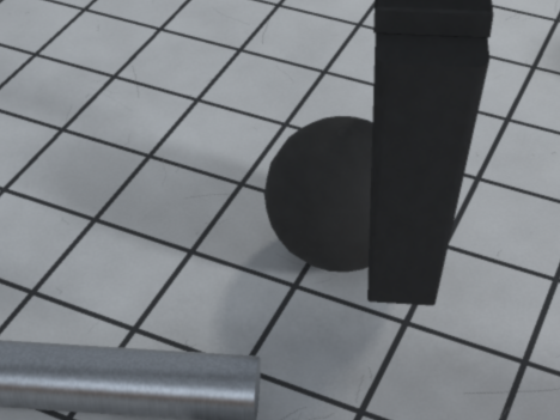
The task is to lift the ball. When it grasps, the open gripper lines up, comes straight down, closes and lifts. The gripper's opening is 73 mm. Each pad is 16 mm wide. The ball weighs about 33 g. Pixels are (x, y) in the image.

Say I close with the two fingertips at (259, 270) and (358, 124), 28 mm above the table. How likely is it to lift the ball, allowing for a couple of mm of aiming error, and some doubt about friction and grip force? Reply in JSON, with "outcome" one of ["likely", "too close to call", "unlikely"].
{"outcome": "likely"}
